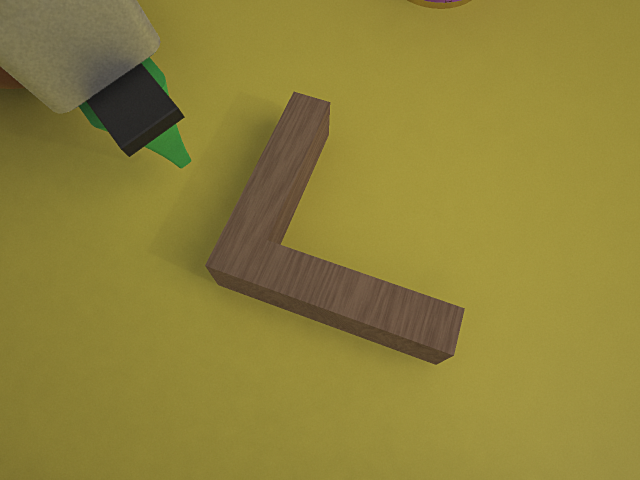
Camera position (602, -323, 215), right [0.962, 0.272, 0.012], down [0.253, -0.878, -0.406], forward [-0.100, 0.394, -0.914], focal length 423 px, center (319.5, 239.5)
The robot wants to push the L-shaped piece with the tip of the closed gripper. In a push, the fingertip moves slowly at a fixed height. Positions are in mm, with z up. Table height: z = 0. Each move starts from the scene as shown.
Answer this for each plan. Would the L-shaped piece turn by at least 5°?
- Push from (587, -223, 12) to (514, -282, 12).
Yes.
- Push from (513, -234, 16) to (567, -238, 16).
No.
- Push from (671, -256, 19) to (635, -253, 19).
No.
